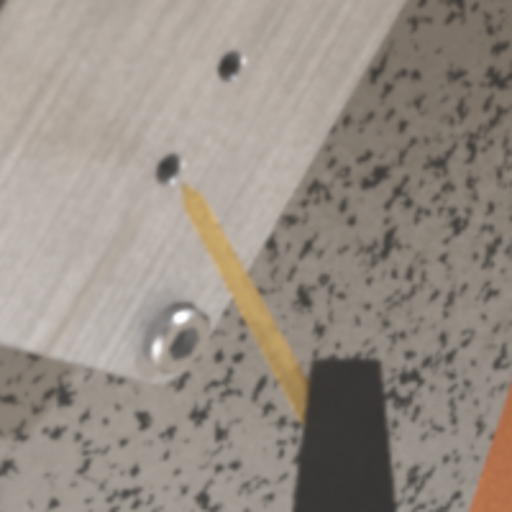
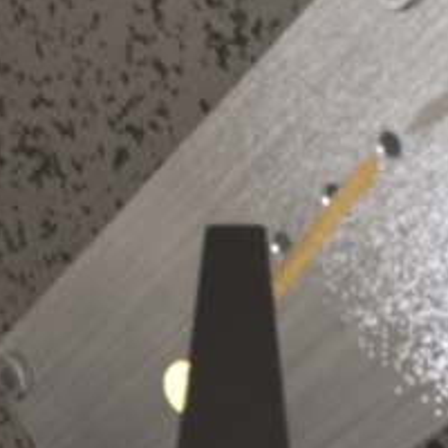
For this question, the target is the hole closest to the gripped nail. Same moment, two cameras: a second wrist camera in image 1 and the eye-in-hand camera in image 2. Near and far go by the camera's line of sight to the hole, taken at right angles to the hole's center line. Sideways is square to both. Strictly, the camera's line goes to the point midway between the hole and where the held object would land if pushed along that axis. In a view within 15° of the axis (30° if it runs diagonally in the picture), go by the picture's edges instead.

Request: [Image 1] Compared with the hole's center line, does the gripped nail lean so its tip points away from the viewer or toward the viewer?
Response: away
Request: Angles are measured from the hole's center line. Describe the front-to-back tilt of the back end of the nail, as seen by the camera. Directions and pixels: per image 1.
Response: Leaning toward the camera
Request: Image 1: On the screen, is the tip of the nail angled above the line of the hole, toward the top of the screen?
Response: Yes
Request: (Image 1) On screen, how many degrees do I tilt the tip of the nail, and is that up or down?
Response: 14.0°, down
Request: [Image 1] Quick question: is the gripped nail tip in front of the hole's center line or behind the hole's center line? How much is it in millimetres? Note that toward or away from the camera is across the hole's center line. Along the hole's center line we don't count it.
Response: in front, 1 mm
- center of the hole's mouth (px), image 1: (170, 168)
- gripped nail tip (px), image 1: (183, 184)
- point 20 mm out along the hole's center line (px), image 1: (314, 277)
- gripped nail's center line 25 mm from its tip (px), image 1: (283, 363)
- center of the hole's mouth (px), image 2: (389, 145)
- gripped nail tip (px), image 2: (377, 156)
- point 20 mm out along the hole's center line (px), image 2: (264, 206)
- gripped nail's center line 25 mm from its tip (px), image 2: (290, 266)
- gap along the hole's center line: 3 mm
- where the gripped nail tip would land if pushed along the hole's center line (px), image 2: (394, 148)
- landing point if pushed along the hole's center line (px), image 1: (164, 169)
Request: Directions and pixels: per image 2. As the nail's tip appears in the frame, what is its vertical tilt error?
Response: Tip tilted up
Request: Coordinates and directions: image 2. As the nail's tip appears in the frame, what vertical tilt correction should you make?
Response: Tip tilted down
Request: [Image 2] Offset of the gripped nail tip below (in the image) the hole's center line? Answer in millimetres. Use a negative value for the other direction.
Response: +1
